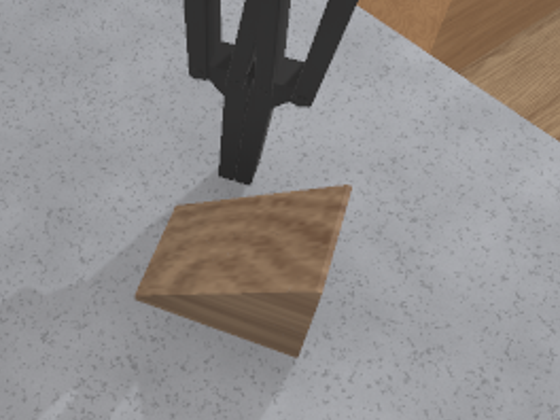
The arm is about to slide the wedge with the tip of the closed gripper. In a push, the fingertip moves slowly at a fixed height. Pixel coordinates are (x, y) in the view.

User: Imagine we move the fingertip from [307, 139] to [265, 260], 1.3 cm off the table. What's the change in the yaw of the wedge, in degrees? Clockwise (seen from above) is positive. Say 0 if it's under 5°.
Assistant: 0

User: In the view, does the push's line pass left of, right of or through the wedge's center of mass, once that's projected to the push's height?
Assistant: Through it

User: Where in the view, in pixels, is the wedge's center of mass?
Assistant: [260, 264]

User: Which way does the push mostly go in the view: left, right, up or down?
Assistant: down
